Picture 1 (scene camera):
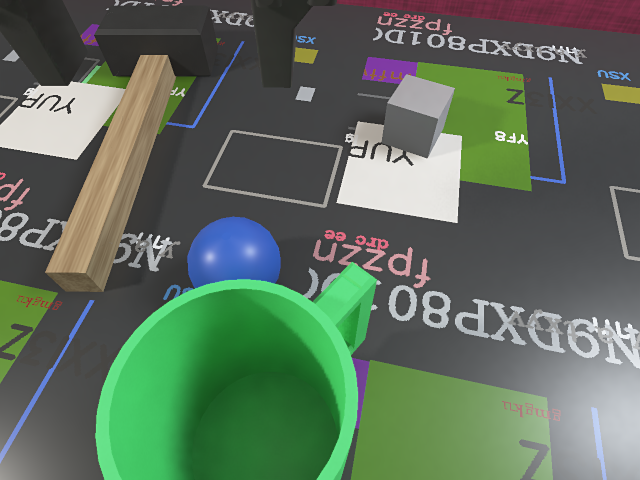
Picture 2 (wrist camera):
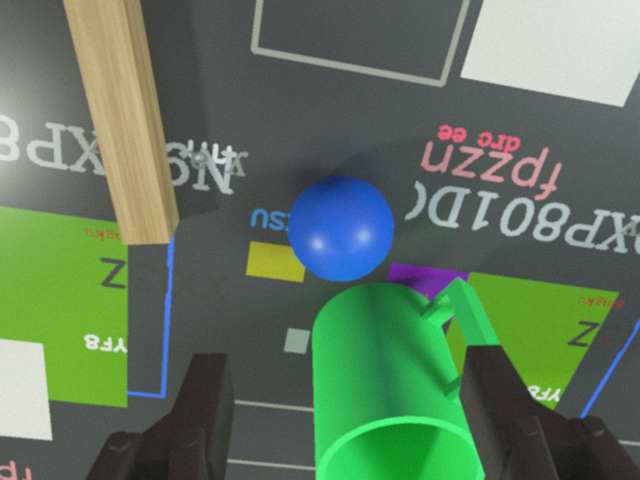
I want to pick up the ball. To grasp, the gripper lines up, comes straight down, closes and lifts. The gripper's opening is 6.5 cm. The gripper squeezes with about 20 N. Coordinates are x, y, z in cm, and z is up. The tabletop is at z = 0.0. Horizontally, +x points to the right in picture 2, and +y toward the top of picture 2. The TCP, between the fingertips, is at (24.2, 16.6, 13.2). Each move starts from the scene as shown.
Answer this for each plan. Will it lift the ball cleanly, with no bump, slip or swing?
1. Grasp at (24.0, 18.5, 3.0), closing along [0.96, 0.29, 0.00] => No
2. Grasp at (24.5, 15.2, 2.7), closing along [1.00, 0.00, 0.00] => Yes
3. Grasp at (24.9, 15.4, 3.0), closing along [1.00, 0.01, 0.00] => Yes
